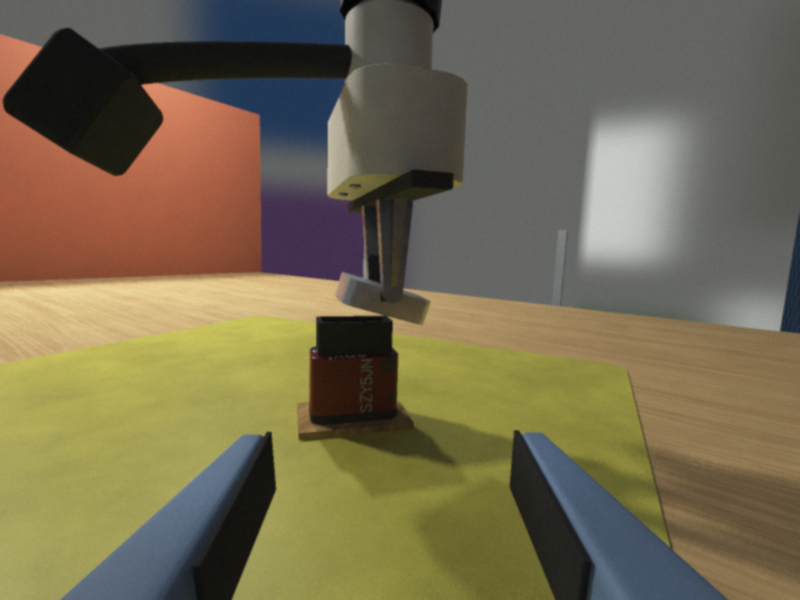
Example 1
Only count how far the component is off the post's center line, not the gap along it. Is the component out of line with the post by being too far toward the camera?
Yes
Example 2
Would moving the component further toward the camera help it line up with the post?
No
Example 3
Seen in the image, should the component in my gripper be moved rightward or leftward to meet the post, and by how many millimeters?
Leftward, 13.1 mm
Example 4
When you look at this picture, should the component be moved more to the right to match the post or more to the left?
left
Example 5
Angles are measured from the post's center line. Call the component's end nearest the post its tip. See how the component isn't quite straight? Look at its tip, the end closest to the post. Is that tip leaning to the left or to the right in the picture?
Left
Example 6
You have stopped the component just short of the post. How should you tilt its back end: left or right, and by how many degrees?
Left, 16.3°
